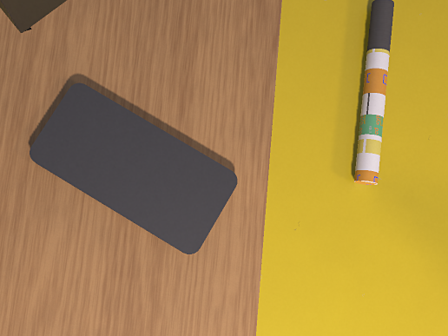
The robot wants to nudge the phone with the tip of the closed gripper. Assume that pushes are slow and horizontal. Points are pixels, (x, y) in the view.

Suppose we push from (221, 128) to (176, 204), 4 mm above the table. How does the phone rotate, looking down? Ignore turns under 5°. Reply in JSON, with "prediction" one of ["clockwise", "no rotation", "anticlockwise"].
{"prediction": "clockwise"}
